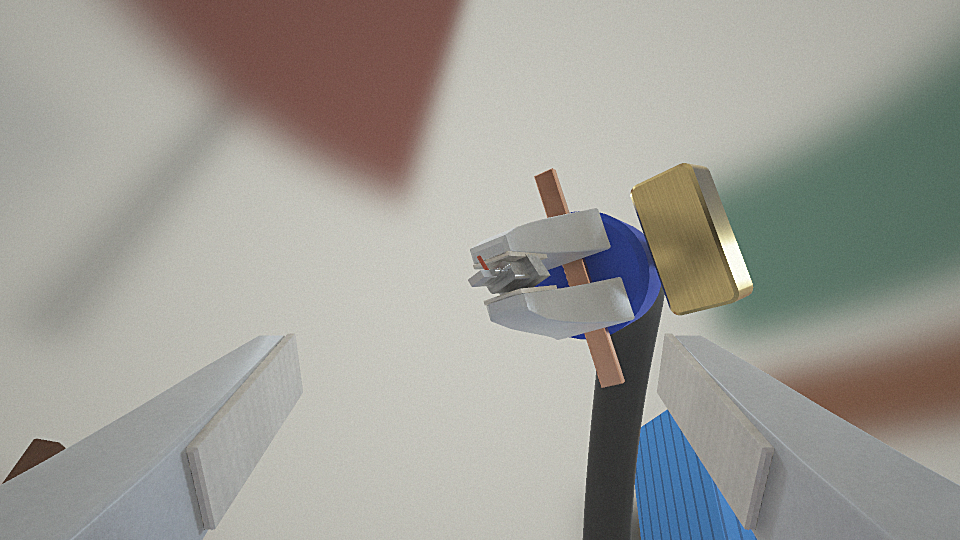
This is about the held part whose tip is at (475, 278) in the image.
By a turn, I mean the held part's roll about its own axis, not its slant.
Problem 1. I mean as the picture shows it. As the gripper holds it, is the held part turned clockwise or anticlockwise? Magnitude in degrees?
anticlockwise, 16.0°
